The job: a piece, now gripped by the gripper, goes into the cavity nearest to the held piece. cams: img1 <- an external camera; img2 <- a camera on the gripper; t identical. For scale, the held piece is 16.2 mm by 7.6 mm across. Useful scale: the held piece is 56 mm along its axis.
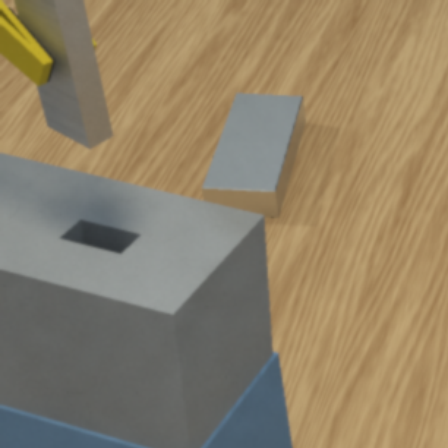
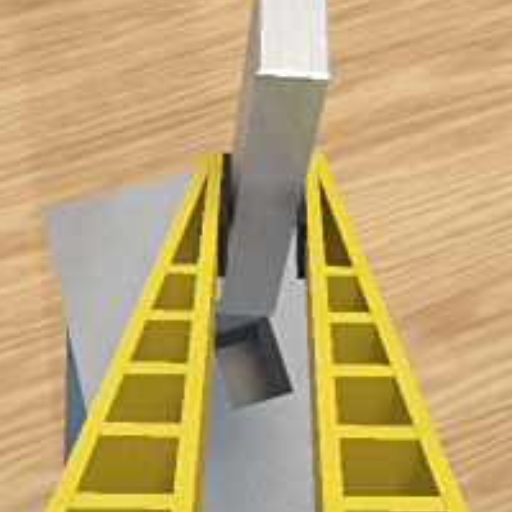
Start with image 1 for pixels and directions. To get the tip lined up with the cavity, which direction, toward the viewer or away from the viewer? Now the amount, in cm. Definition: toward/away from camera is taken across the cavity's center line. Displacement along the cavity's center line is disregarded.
toward, 0.04 cm

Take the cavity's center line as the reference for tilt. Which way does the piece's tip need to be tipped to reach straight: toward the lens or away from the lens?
Toward the lens, by 4°.

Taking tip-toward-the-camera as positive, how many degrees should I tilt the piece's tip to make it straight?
4 degrees

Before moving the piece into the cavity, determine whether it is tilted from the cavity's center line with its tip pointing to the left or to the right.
right

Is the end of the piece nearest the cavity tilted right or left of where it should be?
right

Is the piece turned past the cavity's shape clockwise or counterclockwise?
clockwise
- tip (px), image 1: (80,132)
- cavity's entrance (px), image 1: (100,236)
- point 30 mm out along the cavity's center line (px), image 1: (83,136)
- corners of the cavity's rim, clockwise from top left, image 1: (58,238), (80,219), (141,234), (121,254)
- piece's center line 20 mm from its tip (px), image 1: (63,61)
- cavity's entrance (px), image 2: (246,347)
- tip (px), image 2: (247,264)
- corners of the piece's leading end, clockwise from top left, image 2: (222,213), (274,216), (273,317), (218,315)
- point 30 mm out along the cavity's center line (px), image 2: (245,263)
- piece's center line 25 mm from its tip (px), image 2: (264,169)
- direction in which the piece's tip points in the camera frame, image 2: [-0.11, 0.62, 0.78]
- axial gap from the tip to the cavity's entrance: 3.11 cm
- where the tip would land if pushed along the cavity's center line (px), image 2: (247,351)
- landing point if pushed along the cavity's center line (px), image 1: (98,236)
